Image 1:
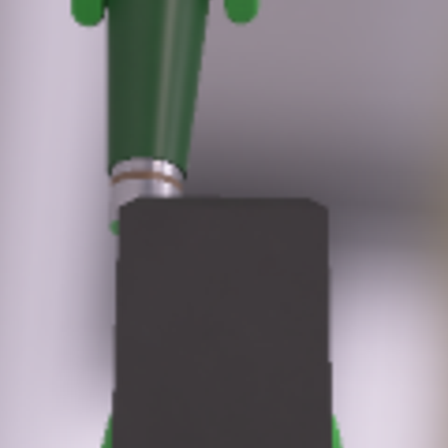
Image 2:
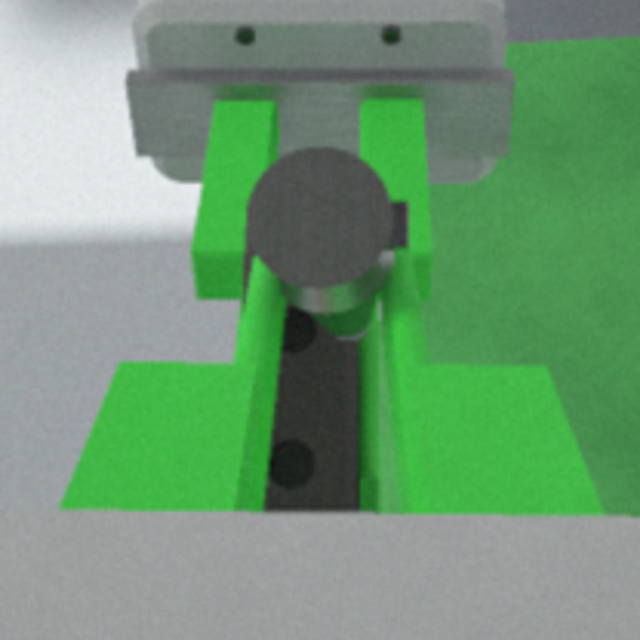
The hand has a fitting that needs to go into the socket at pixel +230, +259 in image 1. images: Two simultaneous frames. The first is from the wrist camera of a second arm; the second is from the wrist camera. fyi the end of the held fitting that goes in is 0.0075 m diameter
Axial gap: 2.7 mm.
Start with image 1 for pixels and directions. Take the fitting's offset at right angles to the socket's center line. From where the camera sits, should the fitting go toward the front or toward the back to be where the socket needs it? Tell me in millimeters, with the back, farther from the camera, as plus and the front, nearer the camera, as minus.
+1 mm
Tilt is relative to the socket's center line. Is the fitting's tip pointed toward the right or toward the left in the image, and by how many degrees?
Toward the left, 2.1°
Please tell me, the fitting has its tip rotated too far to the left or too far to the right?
Too far to the left.
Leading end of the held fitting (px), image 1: (143, 229)
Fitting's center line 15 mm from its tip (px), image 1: (151, 101)
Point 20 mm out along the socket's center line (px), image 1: (231, 89)
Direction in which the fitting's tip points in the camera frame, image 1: [-0.04, 0.95, -0.31]
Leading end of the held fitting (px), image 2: (348, 318)
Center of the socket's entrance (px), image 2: (293, 330)
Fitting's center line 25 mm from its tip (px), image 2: (339, 287)
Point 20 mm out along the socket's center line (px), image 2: (285, 307)
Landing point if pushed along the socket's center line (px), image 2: (348, 321)
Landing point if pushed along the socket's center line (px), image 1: (142, 254)
